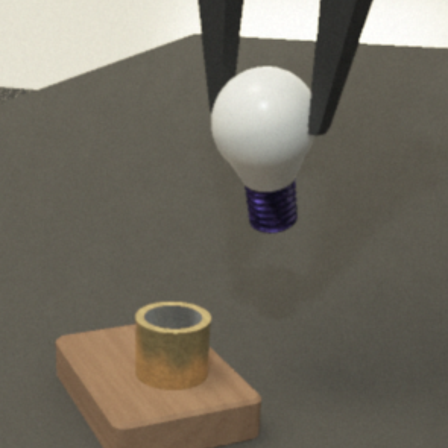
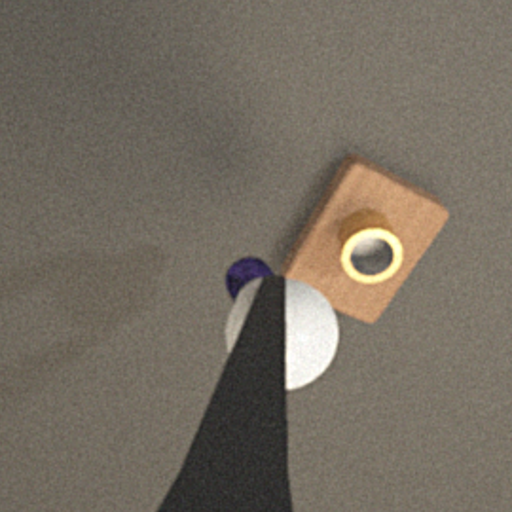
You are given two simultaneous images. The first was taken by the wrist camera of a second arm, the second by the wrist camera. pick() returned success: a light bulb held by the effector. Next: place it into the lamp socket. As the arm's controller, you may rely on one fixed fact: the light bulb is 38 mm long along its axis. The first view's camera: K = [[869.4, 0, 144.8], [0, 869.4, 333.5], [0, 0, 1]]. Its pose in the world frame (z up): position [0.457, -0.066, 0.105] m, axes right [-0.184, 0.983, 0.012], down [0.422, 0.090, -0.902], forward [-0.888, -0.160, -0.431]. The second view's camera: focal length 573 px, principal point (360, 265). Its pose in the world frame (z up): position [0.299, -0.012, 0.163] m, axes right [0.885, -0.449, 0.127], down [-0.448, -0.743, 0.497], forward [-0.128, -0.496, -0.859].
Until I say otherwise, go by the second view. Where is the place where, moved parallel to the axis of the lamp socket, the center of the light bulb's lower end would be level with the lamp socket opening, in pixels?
(249, 248)

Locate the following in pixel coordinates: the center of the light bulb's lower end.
(247, 276)

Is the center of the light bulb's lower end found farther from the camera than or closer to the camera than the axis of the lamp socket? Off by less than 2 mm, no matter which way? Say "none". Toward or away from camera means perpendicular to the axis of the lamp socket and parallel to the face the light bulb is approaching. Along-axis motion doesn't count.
closer

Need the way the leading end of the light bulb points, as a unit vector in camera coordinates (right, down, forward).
[-0.44, -0.44, 0.78]

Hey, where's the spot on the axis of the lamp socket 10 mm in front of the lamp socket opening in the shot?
(377, 275)

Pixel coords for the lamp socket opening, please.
(372, 256)

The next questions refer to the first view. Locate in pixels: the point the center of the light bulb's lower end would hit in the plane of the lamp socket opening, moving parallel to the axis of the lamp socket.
(268, 278)

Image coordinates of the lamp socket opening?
(173, 316)

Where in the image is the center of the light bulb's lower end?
(273, 220)

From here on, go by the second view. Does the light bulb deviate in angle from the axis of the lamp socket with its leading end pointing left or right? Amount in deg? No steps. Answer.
left, 19°

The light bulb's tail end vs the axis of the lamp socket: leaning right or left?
right

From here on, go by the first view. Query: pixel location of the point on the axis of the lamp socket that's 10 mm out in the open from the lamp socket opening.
(174, 274)

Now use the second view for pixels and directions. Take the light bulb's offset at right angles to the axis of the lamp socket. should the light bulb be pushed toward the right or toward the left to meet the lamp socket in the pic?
toward the right

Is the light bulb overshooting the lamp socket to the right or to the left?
left

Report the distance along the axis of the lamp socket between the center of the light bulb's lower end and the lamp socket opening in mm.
15.1 mm

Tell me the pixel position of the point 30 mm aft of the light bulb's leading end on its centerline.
(288, 343)

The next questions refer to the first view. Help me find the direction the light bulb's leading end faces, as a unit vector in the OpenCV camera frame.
[0.17, 0.74, 0.65]

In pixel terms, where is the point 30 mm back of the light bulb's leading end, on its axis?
(262, 105)
